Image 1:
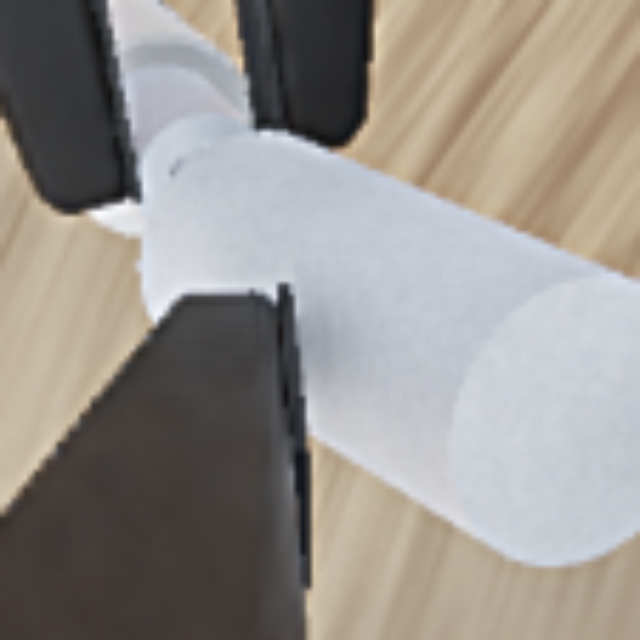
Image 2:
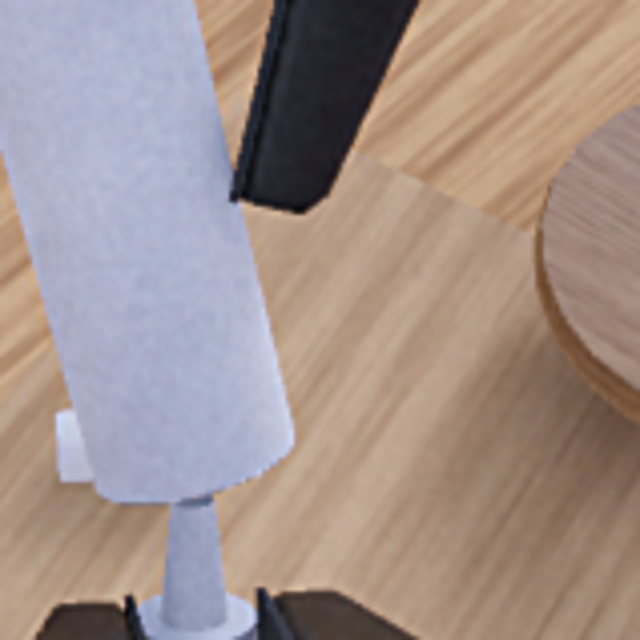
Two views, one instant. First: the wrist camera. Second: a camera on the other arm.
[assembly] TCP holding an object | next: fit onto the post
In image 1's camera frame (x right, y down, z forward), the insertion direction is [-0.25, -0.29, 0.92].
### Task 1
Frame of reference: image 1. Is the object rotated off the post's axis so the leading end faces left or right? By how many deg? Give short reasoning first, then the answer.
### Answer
Leading end at (249, 251)
30 mm back along its center line: (484, 373)
If it were straight, that would be at (375, 383)
The difference has a component of 113.7 px right
At about 16.56 px/mm, that's 113.7 / 16.56 = 6.9 mm
Its back end leans asin(6.9 / 30) = 13° that way, so its leading end points left
=> left, 13°
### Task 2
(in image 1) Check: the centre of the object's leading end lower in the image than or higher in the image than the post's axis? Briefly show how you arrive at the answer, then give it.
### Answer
Leading end at (249, 251), post at (240, 219)
Gap along the axis ≈ 2.6 mm
Pushed straight on, it lands at (240, 241)
Its miss has a component of 22.6 px down in the image
Scale that way ≈ 14.07 px/mm
Offset = 22.6 / 14.07 = 1.6 mm
=> lower
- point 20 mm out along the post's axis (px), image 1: (318, 297)
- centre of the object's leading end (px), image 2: (194, 463)
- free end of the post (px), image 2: (193, 499)
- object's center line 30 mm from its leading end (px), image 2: (101, 98)
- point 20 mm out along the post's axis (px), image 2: (191, 257)
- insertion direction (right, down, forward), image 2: [0.05, 0.90, 0.44]
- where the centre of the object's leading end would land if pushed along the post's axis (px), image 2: (195, 492)
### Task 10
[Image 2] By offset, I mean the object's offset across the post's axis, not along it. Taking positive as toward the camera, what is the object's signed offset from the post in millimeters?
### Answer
-1.6 mm
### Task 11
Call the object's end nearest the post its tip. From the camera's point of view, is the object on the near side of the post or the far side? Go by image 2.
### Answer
The far side.
